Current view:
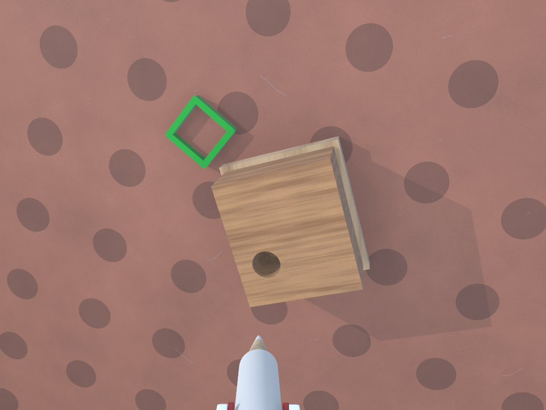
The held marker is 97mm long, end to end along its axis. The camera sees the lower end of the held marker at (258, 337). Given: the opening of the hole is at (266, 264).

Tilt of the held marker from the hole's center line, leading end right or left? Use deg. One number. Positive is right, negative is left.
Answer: -5.9
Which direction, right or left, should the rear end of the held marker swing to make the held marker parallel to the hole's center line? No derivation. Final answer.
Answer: left
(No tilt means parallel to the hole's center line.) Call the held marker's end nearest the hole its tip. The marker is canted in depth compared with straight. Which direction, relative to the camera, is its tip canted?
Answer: Away from the camera
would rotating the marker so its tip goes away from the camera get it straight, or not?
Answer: no
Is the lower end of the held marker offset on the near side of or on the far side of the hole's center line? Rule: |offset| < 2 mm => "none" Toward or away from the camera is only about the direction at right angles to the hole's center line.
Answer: near side
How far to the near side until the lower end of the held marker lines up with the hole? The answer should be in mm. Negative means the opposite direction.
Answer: -9.6
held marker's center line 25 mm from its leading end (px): (258, 362)
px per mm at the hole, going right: 1.8
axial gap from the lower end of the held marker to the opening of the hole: 75.3 mm
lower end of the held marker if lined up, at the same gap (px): (230, 347)
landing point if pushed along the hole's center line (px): (287, 256)
